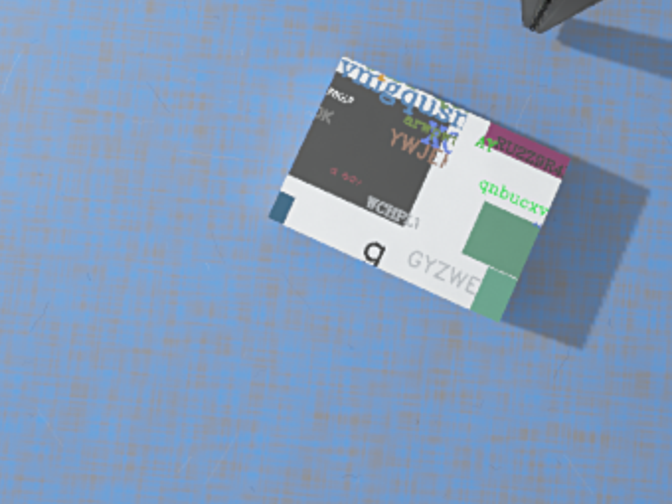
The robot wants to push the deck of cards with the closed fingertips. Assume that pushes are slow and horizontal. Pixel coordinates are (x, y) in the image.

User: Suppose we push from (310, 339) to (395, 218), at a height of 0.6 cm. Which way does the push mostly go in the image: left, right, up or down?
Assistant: up

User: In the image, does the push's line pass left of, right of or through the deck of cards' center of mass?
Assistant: Through it

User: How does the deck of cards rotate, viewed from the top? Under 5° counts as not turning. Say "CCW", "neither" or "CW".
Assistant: neither
